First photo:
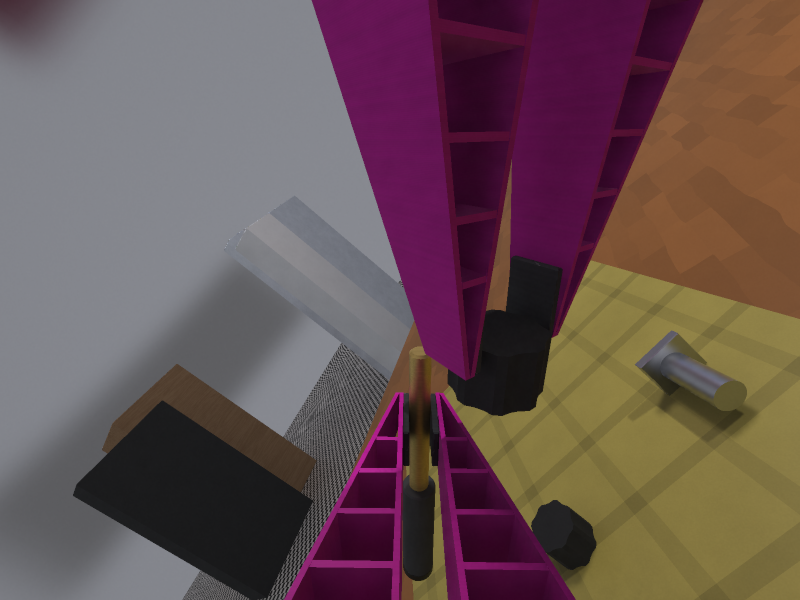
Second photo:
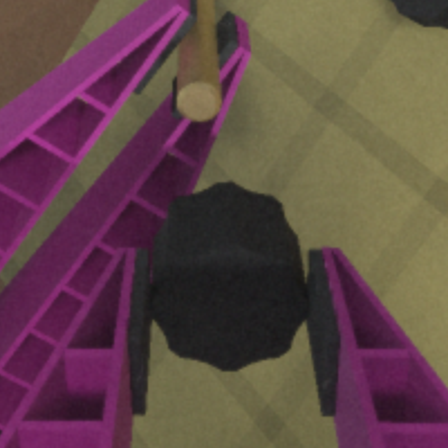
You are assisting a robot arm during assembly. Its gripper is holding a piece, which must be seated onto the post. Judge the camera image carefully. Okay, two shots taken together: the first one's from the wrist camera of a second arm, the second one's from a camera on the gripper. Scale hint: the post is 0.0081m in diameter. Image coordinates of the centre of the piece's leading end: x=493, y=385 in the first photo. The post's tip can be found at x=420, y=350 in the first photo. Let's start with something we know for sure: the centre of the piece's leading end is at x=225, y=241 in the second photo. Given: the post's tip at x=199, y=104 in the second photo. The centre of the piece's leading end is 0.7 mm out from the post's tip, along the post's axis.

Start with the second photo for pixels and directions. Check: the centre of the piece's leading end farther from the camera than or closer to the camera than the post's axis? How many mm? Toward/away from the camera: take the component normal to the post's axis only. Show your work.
The second photo: leading end at x=225, y=241, post at x=199, y=104
The first photo: leading end at x=493, y=385, post at x=420, y=350
Let g be the gap along the axis, d the offset away from the second photo's camera, and s the offset to the right in the second photo
s ≈ 3.7 mm
In the second photo it looks 26.5 mm out along the axis: 0.48 g + 0.88 d - 0.02 s = 26.5
In the first photo it looks -10.0 mm out along the axis: 0.86 g - 0.39 d + 0.33 s = -10.0
Solving: g = 0.5 mm, d = 29.9 mm
So: 29.9 mm farther
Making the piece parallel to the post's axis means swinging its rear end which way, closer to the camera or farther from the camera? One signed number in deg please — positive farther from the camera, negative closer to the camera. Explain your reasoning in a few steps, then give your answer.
If it were straight, the piece would be seen about 38° from end-on
It's seen about 38° from end-on
Its rear end leans 38 - 38 = 0°
So: 0
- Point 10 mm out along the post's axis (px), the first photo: x=420, y=325
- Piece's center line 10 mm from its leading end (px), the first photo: x=496, y=357
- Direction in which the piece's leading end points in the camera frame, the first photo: [0.02, 0.91, 0.41]
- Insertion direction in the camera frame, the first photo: [0.01, 0.91, 0.41]
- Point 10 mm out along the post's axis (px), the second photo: x=199, y=133
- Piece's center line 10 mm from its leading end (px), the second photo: x=227, y=276
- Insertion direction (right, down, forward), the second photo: [0.03, -0.40, 0.92]
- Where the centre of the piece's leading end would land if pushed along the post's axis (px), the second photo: x=225, y=239
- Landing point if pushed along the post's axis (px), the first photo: x=493, y=387
